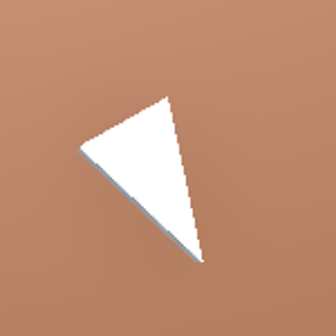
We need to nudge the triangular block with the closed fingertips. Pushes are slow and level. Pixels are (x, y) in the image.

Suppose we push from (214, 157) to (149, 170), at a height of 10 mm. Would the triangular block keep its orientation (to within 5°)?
Yes.
